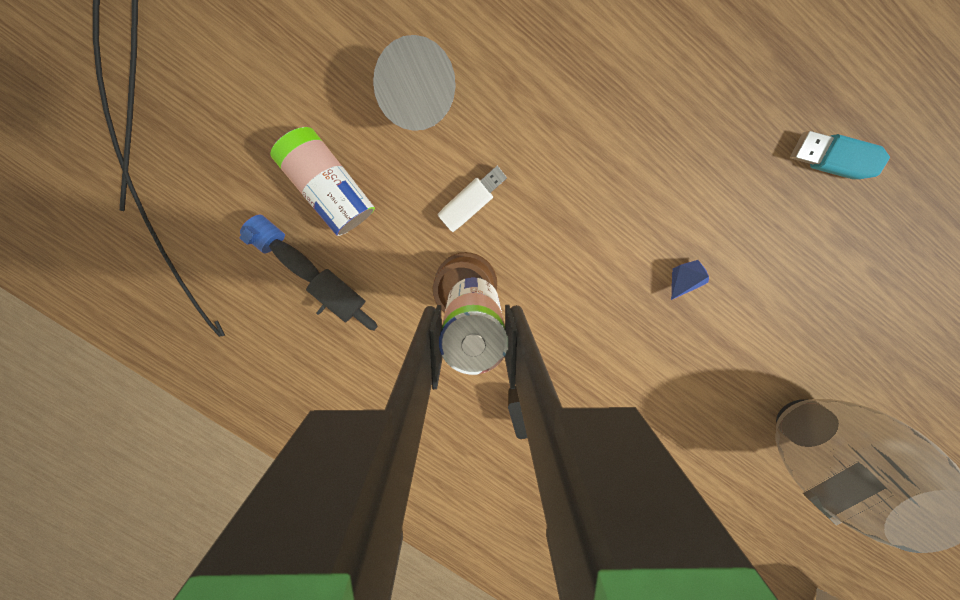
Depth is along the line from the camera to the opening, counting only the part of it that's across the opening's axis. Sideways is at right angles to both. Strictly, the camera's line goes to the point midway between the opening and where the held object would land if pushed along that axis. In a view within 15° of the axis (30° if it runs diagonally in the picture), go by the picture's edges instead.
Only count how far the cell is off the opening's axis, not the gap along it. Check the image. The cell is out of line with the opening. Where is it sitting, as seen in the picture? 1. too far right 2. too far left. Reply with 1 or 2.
1

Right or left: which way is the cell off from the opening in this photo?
It's off to the right.

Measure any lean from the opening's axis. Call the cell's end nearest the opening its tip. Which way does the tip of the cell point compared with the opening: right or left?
Left
